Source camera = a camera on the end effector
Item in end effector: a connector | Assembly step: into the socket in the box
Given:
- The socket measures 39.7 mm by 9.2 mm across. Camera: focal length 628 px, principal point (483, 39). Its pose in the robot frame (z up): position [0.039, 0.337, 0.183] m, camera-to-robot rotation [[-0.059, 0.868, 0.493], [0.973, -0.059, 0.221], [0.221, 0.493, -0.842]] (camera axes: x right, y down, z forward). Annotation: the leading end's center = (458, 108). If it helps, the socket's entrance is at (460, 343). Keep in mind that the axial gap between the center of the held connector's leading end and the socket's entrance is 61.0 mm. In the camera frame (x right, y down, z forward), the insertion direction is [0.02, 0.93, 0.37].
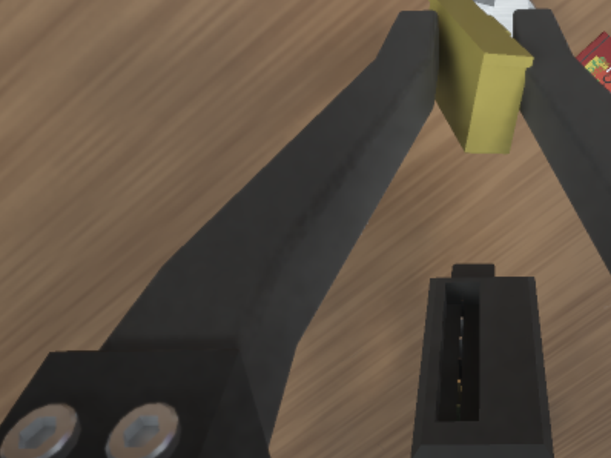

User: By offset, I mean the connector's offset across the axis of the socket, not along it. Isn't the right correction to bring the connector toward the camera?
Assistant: Yes

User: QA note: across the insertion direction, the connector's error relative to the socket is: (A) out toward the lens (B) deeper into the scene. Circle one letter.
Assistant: B

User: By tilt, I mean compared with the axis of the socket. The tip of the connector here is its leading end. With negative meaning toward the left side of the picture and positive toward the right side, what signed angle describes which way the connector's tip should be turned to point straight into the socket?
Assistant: +12°

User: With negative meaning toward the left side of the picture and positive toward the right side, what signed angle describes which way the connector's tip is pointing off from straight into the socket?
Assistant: -12°

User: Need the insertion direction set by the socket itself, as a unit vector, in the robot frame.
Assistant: [0.99, 0.04, 0.15]

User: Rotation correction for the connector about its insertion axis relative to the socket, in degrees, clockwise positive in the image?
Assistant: +17

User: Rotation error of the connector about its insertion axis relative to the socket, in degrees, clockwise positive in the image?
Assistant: -17

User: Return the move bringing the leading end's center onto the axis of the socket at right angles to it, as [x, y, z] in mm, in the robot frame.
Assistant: [-0.3, -1.8, 2.3]

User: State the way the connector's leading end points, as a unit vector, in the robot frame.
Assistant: [0.96, -0.18, 0.20]

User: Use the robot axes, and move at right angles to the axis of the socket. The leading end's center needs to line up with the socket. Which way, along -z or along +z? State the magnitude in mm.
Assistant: +z, 2 mm

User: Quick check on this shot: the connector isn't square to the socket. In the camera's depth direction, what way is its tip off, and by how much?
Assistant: Toward the camera, 5°

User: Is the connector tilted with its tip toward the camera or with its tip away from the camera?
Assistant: It's tilted 5° with its tip toward the camera.

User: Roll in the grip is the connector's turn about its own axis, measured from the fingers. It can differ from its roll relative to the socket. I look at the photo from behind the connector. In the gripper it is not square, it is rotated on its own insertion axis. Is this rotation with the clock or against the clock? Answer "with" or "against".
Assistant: against

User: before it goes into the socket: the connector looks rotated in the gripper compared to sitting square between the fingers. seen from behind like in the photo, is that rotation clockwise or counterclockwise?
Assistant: counterclockwise

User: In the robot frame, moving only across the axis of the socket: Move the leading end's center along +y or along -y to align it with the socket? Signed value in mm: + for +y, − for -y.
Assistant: -2
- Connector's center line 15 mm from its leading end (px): (471, 39)
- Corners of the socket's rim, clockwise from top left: (445, 282), (480, 282), (479, 421), (434, 421)
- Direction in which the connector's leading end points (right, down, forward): [-0.18, 0.94, 0.27]
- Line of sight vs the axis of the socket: 43°
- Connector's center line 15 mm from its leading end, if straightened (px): (455, 40)
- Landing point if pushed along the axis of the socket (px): (465, 334)
